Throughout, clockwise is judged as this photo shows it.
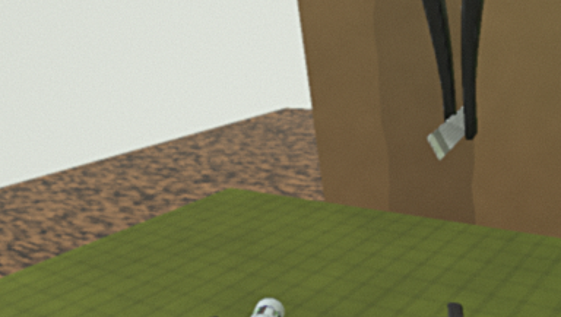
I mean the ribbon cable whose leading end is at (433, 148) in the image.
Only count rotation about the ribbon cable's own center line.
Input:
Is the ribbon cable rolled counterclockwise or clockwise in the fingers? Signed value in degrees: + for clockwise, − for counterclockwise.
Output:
-28

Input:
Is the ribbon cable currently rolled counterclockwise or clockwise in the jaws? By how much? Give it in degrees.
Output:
Counterclockwise, 28 degrees

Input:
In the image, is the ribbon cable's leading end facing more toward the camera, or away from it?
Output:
Toward
